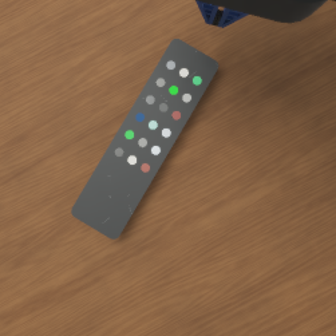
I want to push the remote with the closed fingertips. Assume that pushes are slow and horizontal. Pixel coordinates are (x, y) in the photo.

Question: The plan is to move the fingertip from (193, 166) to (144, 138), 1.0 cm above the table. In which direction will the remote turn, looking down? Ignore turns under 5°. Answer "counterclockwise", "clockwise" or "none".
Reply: none
